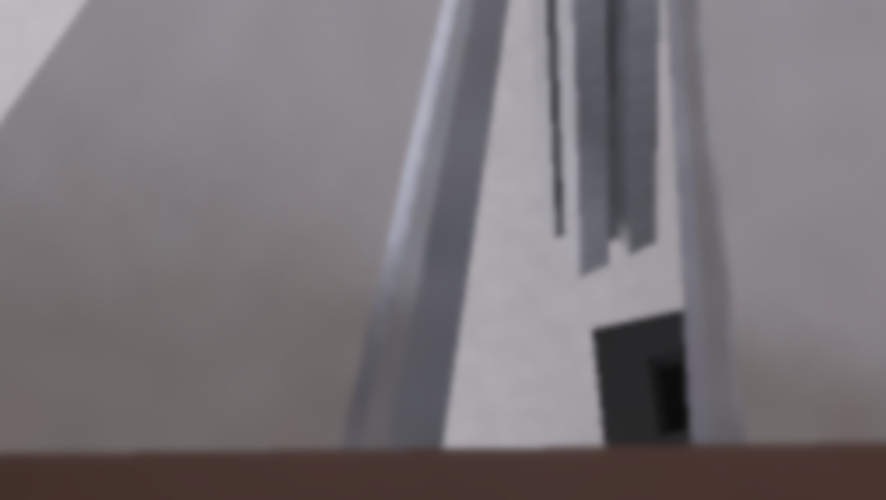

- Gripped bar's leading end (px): (598, 230)
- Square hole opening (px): (701, 385)
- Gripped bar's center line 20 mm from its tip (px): (596, 112)
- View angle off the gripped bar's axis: 39°
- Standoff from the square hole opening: 29 mm
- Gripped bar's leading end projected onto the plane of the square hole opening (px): (639, 396)
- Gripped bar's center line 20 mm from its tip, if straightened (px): (565, 99)
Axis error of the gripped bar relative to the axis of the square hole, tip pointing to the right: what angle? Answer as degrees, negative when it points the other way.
-9
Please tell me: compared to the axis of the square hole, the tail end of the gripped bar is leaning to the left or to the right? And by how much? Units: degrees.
9° right
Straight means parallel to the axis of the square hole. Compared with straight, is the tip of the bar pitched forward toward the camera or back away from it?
The tip is pitched back away from the camera.
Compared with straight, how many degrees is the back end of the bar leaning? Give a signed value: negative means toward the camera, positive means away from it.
-9°
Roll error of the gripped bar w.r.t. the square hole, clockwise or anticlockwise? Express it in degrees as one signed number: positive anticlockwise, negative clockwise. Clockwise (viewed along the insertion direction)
23
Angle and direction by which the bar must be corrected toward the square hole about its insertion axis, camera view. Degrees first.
23° clockwise
